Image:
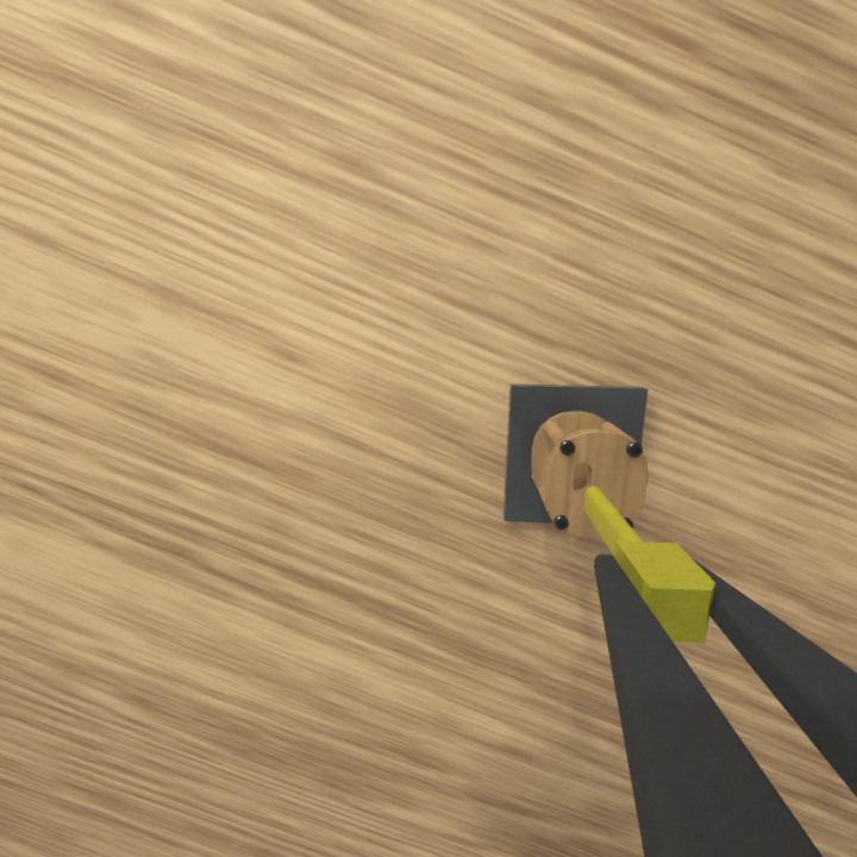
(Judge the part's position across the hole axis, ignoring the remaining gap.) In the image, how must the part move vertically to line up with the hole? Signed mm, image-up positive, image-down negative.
+3.0 mm
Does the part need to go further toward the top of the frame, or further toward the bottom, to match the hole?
Further toward the top
